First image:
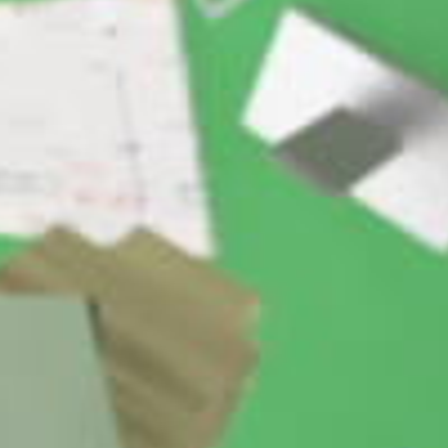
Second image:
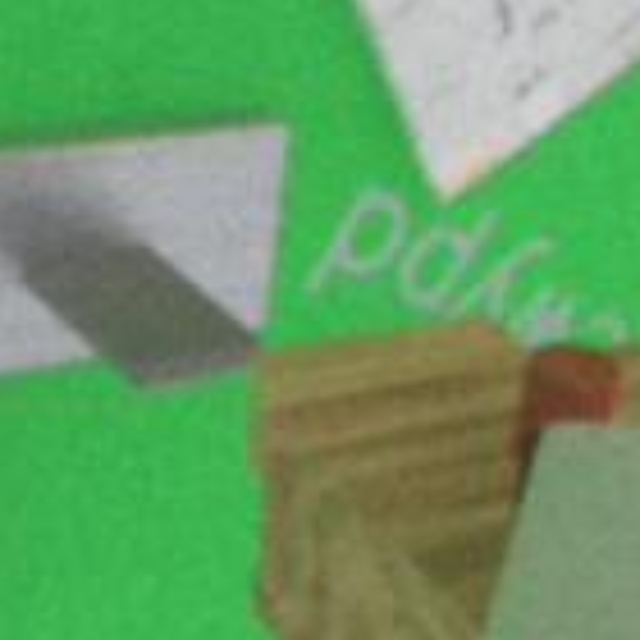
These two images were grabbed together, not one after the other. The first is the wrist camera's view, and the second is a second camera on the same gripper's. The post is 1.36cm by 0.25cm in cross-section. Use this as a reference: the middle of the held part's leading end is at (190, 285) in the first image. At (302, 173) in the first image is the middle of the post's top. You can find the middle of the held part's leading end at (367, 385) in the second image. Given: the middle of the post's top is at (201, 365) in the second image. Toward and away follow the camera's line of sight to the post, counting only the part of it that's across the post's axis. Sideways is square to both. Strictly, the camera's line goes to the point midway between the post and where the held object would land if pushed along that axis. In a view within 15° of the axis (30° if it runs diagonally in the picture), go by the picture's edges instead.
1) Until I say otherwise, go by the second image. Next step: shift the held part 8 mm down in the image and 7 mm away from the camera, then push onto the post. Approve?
No. Tilt the held part's rear end 3.8° up in the image and 3.3° away from the camera, pivoting on its leading end. Roll it 2.1° clockwise, as seen from its rear end. Then make that move, and guide it straight on.
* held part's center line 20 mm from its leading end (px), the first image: (119, 348)
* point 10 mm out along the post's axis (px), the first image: (268, 195)
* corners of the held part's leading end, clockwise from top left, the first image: (139, 220), (266, 295), (242, 351), (121, 276)
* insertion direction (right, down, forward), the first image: [0.66, -0.40, 0.63]
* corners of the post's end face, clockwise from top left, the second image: (137, 365), (264, 342), (261, 364), (135, 389)
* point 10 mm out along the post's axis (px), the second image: (257, 414)
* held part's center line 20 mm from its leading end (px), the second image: (492, 508)
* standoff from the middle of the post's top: 25 mm
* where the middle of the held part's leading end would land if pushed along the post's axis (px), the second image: (213, 260)
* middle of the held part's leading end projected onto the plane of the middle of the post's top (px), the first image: (277, 225)
